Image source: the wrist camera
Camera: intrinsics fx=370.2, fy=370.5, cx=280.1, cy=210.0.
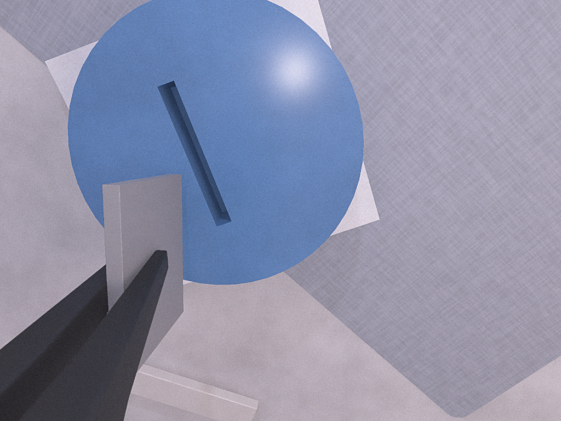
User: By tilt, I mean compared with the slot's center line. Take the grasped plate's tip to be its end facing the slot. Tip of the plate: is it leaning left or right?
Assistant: Right.

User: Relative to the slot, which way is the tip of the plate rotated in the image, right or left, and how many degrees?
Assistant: Right, 6 degrees

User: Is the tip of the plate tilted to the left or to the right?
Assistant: The tip is tilted to the right.

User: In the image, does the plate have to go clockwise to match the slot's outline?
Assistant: No.

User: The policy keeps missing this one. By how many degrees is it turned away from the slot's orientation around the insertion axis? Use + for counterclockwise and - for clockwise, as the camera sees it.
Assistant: -21°

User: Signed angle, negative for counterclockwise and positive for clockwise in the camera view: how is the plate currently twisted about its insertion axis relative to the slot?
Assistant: 21°

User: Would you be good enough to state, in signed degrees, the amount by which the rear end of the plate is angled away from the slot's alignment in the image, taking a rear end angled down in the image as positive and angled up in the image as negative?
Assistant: -8°

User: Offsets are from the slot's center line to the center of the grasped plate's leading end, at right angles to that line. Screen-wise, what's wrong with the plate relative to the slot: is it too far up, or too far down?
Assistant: It's too far down on the screen.

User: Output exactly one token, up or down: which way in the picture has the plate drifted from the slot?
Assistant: down

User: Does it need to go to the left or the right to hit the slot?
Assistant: right

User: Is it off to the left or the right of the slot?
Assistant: left
